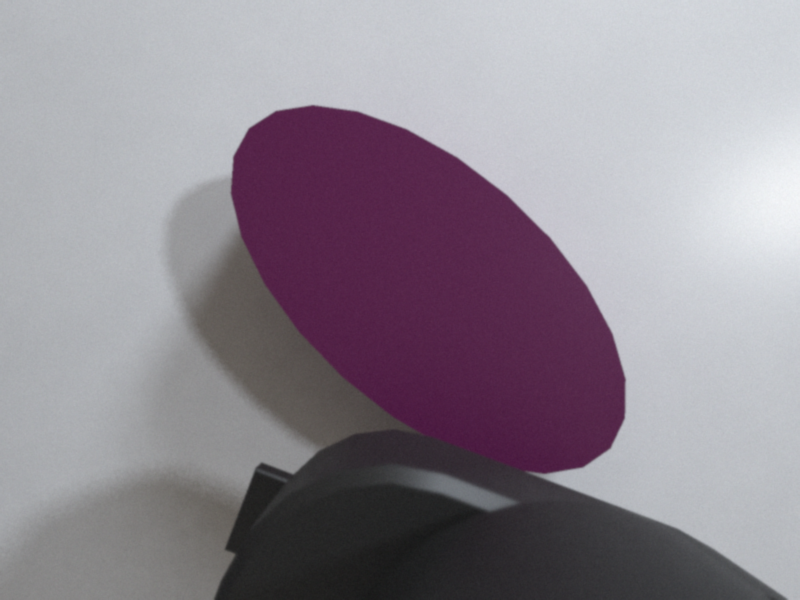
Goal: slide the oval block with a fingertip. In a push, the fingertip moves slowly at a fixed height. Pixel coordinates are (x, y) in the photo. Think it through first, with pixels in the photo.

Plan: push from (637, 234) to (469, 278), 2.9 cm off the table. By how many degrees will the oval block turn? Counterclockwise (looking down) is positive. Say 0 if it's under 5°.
Center of mass: (422, 290)
The line of the push goes through the center of mass.
That leaves almost no lever to turn it.
Answer: 0
